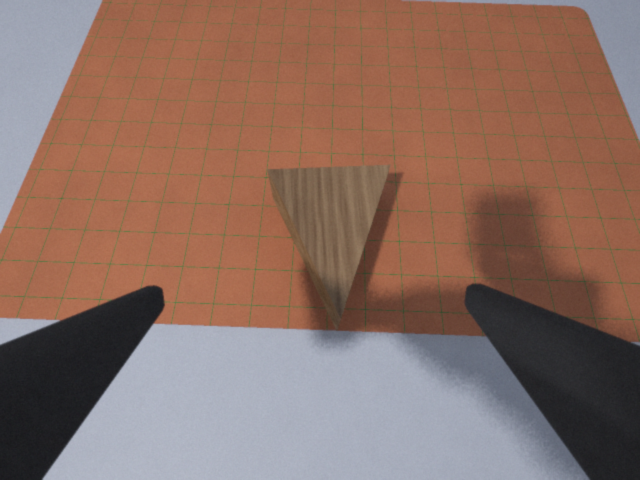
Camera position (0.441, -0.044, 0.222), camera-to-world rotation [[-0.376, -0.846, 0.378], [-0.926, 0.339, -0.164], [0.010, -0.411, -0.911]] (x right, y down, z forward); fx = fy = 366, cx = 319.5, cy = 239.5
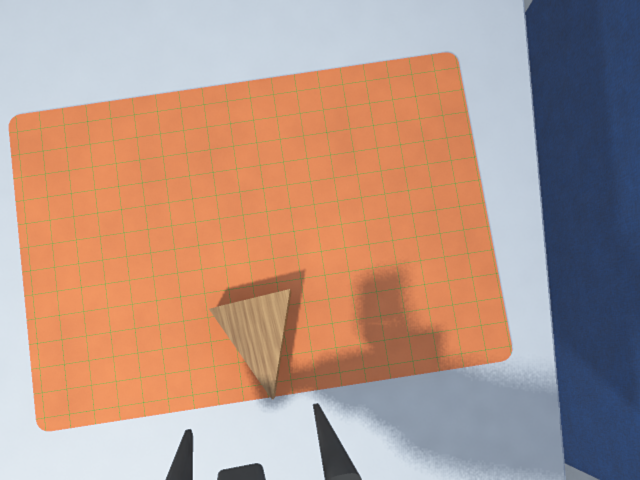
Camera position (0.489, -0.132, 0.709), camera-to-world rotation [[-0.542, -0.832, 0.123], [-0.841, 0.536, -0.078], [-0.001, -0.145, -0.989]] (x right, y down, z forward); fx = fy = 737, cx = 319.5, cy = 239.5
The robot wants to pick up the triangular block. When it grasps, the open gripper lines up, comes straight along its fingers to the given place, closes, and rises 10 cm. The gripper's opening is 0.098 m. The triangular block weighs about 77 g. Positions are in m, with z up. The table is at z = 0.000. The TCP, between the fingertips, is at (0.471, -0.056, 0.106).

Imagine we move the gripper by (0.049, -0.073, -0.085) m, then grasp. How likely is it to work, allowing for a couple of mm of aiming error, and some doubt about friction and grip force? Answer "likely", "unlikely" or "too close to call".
unlikely
